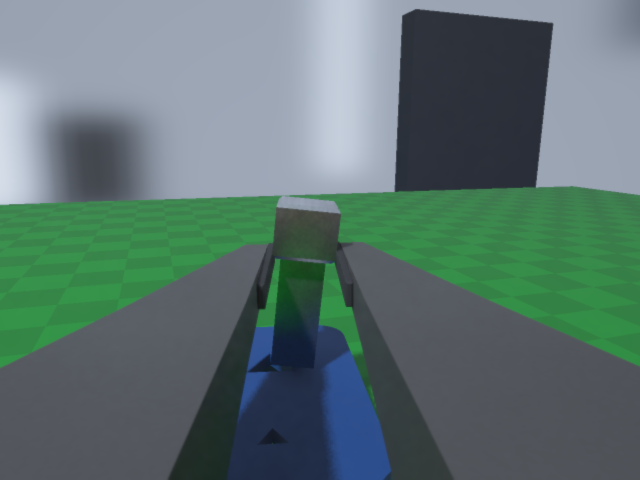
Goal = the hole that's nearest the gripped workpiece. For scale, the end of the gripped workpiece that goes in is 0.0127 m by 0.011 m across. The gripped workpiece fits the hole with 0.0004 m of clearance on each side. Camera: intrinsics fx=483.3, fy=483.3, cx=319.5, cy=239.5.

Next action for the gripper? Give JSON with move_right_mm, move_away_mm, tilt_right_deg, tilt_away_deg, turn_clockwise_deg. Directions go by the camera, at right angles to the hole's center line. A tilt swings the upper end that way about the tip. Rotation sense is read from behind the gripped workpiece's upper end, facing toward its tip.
{"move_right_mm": -6.7, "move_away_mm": 2.4, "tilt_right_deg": -6, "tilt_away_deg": 0, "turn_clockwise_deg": -5}

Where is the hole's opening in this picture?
(270, 364)

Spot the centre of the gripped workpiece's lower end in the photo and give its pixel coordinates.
(292, 361)

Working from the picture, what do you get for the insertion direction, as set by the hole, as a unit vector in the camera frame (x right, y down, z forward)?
[-0.01, 0.98, 0.22]

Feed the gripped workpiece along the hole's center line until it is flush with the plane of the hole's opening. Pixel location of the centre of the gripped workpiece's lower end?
(292, 367)

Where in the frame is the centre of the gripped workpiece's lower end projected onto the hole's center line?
(270, 358)

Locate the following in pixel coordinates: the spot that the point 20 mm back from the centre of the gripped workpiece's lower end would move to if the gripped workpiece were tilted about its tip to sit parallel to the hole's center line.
(292, 297)
